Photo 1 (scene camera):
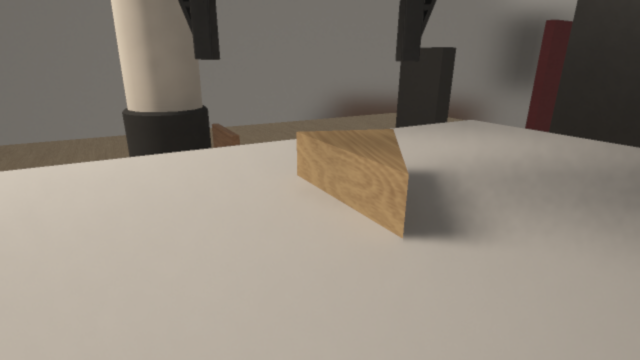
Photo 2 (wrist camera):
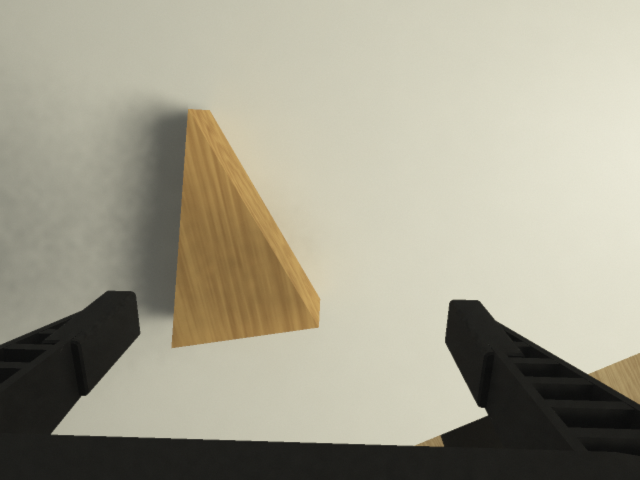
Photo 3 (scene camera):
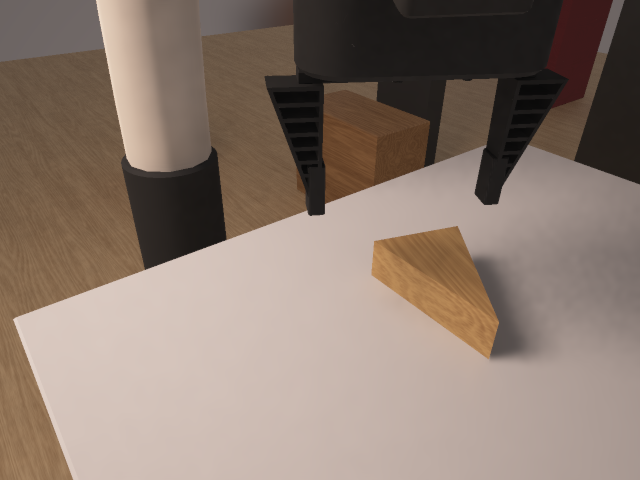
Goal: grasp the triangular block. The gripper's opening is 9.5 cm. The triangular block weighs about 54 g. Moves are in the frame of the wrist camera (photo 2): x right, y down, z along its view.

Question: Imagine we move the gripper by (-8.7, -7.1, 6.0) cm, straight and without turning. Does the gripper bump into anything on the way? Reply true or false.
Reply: true

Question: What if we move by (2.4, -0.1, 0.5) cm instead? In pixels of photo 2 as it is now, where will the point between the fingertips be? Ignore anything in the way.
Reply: (367, 311)

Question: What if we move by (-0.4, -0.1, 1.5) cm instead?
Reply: (284, 306)

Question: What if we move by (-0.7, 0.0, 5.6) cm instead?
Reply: (285, 294)

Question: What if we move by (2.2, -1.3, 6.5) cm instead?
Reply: (348, 262)
